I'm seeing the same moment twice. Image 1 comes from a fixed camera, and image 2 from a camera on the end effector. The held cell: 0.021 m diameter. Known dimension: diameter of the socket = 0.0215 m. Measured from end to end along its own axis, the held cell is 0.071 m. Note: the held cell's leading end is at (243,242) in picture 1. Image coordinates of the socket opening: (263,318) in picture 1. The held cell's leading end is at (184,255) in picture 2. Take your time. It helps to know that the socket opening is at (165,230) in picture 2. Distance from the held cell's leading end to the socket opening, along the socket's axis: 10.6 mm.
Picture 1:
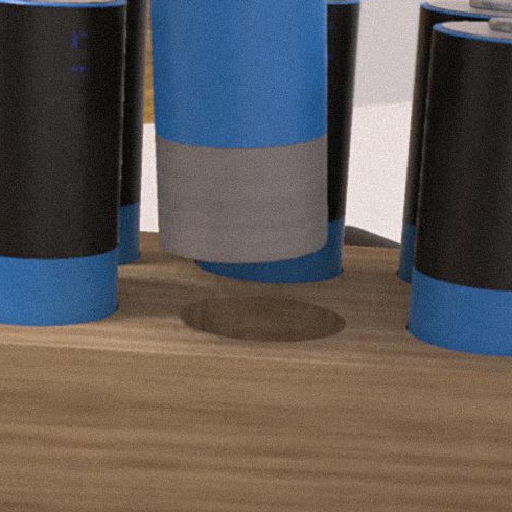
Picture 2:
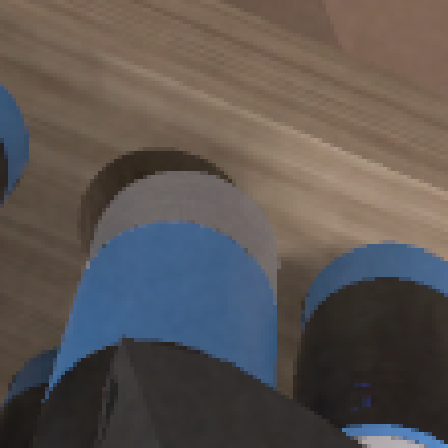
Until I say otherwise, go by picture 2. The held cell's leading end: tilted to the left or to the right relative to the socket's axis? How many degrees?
4 deg left
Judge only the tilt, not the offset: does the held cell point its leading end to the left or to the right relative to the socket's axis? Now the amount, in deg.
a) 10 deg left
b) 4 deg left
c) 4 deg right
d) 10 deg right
b
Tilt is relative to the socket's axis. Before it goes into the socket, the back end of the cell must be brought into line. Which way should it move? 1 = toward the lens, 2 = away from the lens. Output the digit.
2
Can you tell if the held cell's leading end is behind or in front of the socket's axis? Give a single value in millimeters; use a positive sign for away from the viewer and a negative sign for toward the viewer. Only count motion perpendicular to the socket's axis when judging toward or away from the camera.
-3.3
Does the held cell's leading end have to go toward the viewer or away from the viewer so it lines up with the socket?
away
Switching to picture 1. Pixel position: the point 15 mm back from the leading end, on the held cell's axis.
(240,123)
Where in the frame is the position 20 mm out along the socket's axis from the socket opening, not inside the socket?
(272,164)
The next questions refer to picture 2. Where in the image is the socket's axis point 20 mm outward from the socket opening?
(135,309)
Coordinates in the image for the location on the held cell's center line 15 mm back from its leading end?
(174,317)
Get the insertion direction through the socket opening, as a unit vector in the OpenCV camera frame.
[0.19, -0.31, 0.93]
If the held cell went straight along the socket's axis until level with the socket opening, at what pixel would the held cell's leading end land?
(198,216)
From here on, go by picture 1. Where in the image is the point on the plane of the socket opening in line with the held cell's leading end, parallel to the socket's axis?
(238,323)
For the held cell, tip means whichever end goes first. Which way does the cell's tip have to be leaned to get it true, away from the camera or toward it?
Toward
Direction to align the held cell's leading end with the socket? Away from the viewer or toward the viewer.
away
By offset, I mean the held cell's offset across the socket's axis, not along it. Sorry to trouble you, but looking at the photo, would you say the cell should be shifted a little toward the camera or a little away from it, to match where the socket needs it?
away
